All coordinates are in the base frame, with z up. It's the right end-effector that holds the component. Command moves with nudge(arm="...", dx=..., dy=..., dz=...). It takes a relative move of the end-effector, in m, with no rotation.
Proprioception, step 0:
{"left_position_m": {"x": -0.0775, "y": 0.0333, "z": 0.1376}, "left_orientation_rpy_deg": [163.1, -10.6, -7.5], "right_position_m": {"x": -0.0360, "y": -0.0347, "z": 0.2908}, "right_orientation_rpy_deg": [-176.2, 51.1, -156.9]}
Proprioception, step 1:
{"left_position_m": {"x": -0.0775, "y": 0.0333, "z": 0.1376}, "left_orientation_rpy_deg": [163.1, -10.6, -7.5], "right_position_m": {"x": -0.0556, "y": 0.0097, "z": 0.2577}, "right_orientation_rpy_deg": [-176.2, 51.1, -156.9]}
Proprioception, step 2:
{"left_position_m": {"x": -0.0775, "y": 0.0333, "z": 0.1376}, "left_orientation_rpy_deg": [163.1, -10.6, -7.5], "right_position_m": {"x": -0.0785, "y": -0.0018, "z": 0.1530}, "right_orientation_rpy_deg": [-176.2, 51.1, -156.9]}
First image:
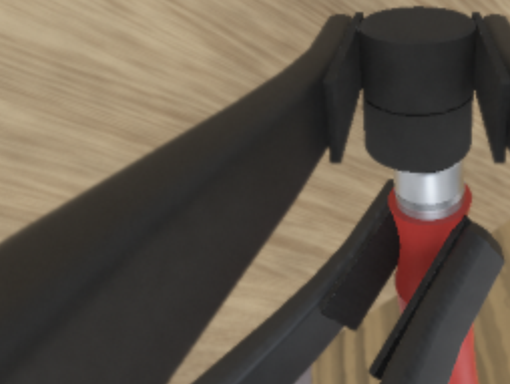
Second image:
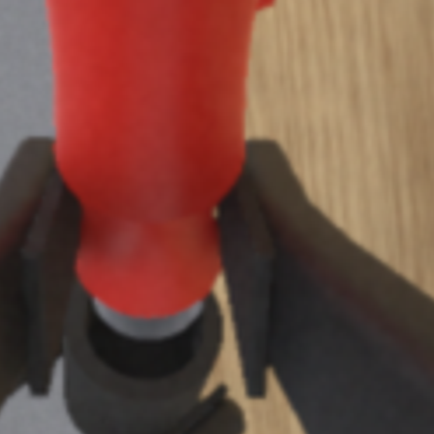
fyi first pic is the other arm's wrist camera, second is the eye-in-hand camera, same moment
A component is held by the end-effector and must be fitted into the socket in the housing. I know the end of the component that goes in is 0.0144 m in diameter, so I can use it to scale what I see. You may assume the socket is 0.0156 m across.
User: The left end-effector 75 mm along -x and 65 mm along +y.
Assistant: nudge(arm="left", dx=-0.0750, dy=0.0650, dz=0.0000)
